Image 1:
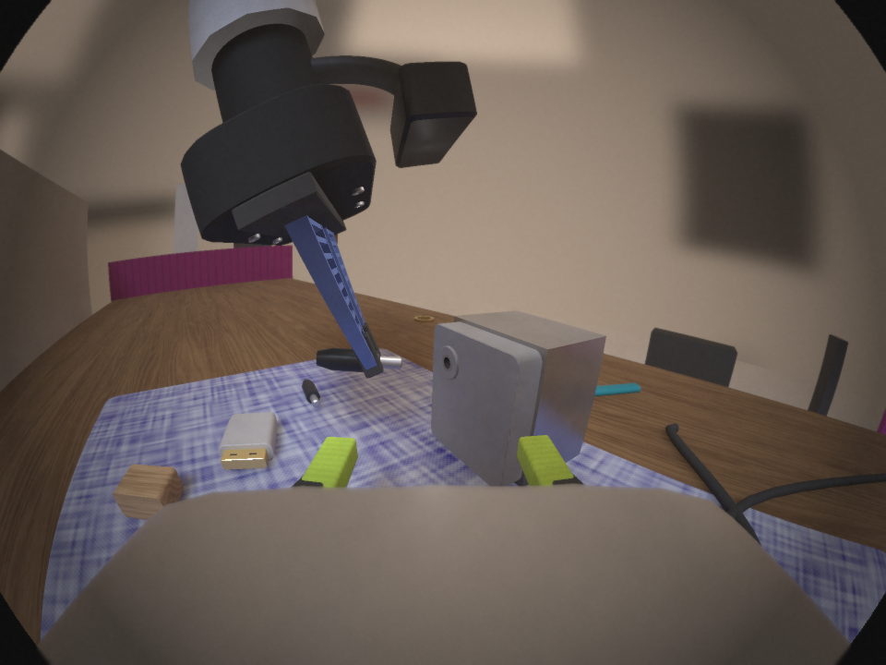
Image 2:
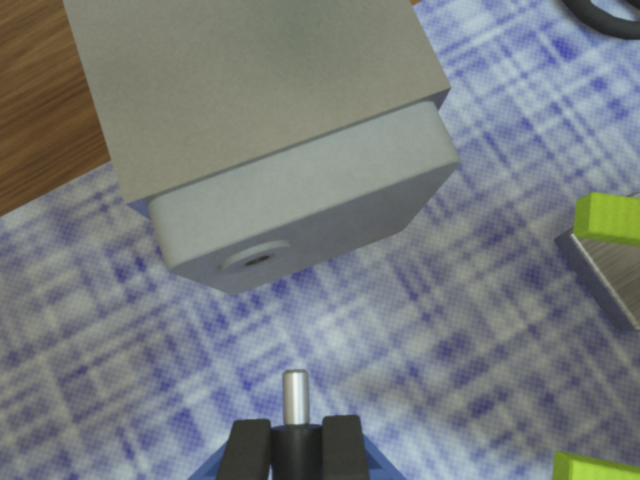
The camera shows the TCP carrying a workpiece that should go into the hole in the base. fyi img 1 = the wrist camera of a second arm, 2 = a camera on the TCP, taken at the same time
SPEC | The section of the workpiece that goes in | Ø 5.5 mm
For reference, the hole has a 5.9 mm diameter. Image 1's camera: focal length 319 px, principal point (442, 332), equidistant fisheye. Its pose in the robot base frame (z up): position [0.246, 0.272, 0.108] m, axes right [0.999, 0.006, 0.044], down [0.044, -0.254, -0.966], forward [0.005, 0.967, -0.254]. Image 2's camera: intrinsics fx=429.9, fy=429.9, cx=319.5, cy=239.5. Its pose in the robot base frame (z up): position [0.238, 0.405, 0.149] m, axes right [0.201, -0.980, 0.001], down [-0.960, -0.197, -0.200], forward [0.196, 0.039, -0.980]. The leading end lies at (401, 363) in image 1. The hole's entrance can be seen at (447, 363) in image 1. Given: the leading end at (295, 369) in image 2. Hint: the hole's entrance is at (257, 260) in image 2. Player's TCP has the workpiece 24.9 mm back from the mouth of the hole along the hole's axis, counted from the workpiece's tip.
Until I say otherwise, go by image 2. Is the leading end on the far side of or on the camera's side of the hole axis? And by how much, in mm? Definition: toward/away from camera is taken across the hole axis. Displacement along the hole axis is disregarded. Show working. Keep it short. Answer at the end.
Image 2: leading end at (295, 369), hole at (257, 260)
Image 1: leading end at (401, 363), hole at (447, 363)
Let g be the gap along the axis, d the offset away from image 2's camera, and s the offset to the right in image 2
s ≈ -0.2 mm
In image 2 it looks 23.7 mm out along the axis: 0.98 g + 0.19 d = 23.7
In image 1 it looks -3.5 mm across the axis (down is positive): 0.88 d + 0.48 s = -3.5
Solving: g = 24.9 mm, d = -3.9 mm
Answer: Camera's side, 3.9 mm

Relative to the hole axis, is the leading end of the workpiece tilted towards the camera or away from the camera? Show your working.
If it were straight, the workpiece would be seen about 94° from end-on
It's seen about 90° from end-on
Its rear end leans 94 - 90 = 4° towards the camera, so its leading end points away from the camera
Answer: Away

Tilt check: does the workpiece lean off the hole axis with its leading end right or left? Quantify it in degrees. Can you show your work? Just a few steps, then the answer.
Leading end at (295, 369)
10 mm back along its center line: (296, 421)
If it were straight, that would be at (312, 417)
The difference has a component of 16.4 px left
At about 5.06 px/mm, that's 16.4 / 5.06 = 3.2 mm
Its rear end leans asin(3.2 / 10) = 19° that way, so its leading end points right
Answer: Right, 19 degrees

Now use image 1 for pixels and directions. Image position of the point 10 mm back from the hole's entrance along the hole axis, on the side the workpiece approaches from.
(429, 366)

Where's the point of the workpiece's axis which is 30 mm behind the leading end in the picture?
(336, 359)

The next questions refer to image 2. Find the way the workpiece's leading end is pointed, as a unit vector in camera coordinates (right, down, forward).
[-0.04, -0.96, 0.29]

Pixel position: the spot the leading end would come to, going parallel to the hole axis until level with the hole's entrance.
(255, 257)

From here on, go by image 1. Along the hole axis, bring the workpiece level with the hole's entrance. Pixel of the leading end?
(447, 355)
